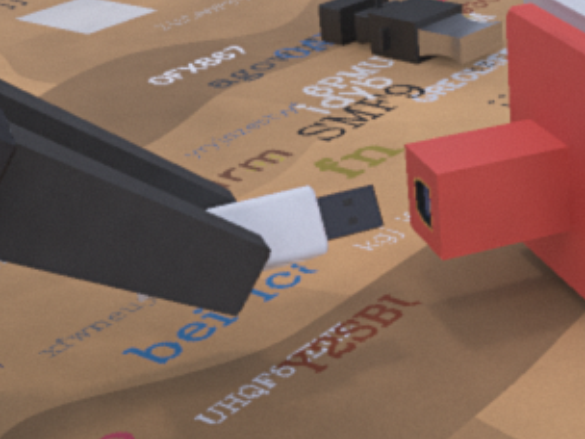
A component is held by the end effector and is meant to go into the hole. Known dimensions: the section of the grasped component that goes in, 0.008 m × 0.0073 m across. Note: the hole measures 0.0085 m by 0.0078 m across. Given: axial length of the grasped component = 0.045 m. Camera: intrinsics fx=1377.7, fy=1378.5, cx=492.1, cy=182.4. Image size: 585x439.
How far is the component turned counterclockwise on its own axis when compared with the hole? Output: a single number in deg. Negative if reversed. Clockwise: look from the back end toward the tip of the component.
30
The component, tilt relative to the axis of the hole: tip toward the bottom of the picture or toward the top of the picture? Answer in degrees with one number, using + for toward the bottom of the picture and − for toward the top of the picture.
-2
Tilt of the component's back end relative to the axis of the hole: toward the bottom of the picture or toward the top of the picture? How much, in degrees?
Down, 2°
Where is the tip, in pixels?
(373, 207)
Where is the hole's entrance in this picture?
(423, 201)
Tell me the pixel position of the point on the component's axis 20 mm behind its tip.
(271, 232)
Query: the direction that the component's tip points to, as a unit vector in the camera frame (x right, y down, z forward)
[0.89, -0.22, 0.41]
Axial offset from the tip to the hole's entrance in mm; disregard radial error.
11 mm
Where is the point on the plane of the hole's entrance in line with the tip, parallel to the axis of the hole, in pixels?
(426, 195)
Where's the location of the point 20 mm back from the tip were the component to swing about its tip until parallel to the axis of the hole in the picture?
(269, 229)
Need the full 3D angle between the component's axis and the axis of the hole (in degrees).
4°
